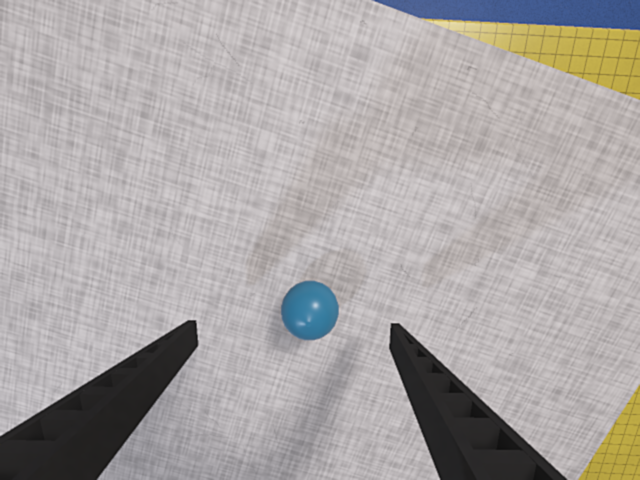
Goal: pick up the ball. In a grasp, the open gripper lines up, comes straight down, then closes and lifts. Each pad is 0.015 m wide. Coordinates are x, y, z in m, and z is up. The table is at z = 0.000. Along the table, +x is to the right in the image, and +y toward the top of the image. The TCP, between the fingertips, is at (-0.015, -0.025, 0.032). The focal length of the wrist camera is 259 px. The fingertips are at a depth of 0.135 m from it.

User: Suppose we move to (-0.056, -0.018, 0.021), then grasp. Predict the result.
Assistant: A finger hits the ball on the way in.
